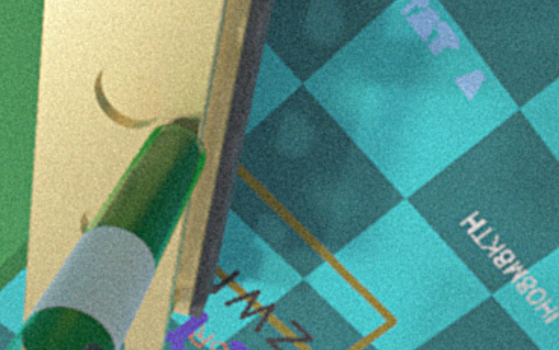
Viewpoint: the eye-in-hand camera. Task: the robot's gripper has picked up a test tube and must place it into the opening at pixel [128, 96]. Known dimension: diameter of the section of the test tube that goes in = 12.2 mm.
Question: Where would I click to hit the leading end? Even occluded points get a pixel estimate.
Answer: (177, 151)
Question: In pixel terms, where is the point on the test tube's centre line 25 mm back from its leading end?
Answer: (150, 198)
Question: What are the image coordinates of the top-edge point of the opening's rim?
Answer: (119, 62)
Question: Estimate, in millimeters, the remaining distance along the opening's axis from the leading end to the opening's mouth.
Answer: 3.1 mm
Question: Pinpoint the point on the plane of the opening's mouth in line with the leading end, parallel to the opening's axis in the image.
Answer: (180, 145)
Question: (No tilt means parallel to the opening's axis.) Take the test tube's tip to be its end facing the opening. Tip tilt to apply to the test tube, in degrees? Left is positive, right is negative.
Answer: -1.6°
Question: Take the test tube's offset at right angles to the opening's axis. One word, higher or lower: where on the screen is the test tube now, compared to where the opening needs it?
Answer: lower
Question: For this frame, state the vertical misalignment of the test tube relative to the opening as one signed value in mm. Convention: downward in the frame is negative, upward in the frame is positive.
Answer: -10.3 mm
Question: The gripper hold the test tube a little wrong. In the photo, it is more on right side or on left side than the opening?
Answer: Right side
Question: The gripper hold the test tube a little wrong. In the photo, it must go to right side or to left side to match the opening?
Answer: Left side
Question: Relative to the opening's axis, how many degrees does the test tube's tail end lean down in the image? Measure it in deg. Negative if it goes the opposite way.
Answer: -1.5
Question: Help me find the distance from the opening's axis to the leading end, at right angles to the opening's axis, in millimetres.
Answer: 13.1
